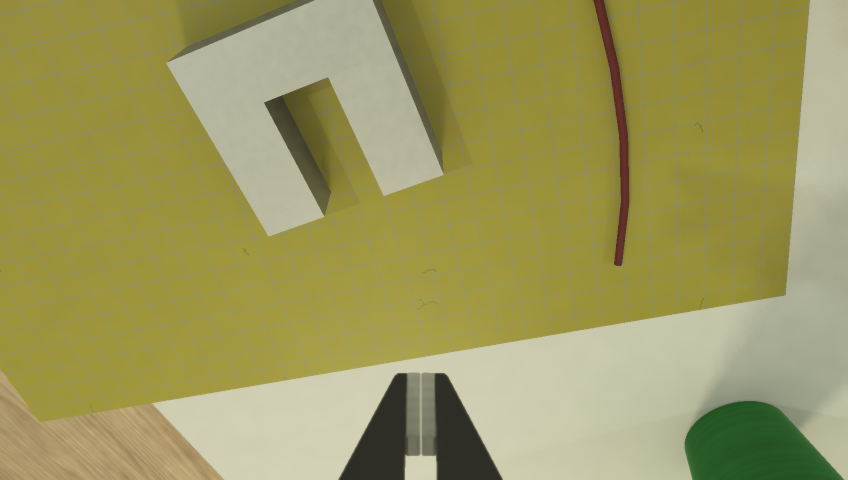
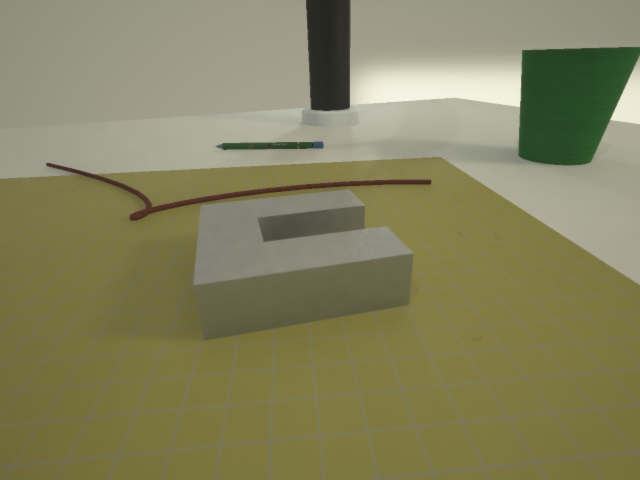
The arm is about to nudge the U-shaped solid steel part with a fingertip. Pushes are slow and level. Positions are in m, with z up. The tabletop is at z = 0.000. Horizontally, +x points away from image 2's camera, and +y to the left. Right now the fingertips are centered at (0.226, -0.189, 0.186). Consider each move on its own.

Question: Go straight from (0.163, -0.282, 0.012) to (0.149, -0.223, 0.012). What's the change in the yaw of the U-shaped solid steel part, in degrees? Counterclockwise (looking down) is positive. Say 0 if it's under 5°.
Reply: -14

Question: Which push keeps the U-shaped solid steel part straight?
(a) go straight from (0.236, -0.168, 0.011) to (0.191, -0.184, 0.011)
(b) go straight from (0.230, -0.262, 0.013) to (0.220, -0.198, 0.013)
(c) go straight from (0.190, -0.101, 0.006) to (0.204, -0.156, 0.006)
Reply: (a)

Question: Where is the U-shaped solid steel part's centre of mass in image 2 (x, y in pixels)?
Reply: (283, 249)

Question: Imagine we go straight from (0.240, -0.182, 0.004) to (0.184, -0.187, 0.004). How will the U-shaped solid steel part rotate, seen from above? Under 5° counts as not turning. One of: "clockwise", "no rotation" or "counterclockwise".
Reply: no rotation

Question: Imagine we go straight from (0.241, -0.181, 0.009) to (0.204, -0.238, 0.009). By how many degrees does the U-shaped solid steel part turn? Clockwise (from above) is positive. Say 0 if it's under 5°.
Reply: 32

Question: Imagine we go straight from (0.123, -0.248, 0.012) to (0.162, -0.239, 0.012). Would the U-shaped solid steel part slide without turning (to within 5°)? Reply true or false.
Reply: false

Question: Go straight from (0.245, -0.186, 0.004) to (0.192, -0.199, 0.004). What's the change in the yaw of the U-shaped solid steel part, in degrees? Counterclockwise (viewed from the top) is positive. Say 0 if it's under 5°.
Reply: -19

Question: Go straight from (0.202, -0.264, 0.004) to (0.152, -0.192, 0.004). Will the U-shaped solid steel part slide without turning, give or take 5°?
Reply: No.
